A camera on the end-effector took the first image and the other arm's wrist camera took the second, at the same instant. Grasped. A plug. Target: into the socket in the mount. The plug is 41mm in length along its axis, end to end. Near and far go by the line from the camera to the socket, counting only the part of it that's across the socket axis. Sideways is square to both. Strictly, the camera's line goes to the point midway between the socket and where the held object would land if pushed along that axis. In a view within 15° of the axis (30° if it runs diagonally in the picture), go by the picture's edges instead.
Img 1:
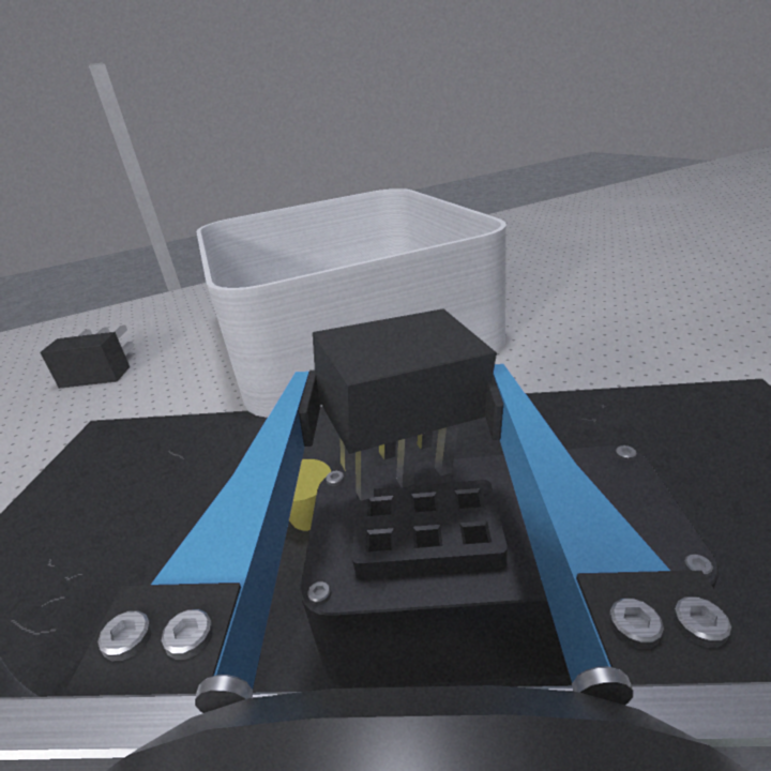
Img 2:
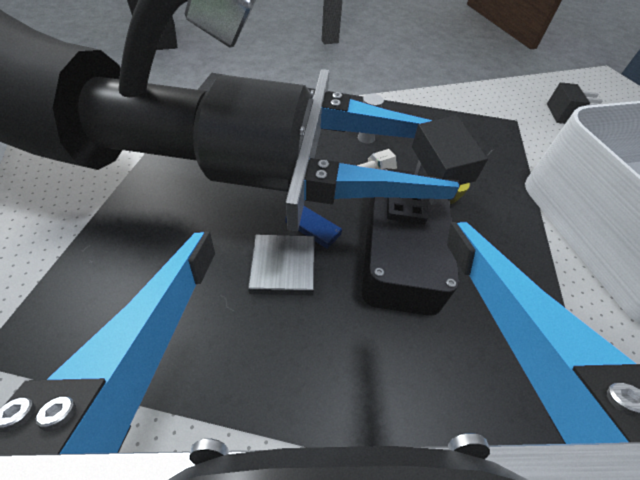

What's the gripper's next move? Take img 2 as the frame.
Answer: Tilt the plug's top 9° farther from the camera, pivoting on its bottom. Twist it 24° clockwise, as seen from its top. Shift the plug 13 mm left and 11 mm closer to the camera. Then slide it straight in.

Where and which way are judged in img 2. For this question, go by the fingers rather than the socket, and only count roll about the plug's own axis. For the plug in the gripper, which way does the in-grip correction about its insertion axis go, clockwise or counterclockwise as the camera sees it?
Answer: clockwise

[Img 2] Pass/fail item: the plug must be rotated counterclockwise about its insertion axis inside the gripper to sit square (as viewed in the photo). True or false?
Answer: False
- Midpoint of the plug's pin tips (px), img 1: [395, 467]
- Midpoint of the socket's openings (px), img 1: [425, 518]
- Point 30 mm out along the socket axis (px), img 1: [416, 425]
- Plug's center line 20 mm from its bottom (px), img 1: [398, 411]
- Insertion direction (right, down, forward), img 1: [0.12, 0.85, 0.51]
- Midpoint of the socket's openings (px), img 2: [408, 195]
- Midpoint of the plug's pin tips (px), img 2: [433, 186]
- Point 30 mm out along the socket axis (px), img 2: [420, 160]
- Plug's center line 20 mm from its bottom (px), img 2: [441, 165]
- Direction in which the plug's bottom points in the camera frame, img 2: [0.03, 0.50, 0.87]
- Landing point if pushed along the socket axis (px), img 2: [431, 191]
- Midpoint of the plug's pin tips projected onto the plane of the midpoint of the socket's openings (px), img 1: [397, 479]

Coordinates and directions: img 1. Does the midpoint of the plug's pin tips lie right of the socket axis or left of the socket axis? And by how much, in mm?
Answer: 6 mm left

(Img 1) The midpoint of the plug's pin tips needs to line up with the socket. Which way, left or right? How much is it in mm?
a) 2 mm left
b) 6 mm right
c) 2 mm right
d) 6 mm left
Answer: b
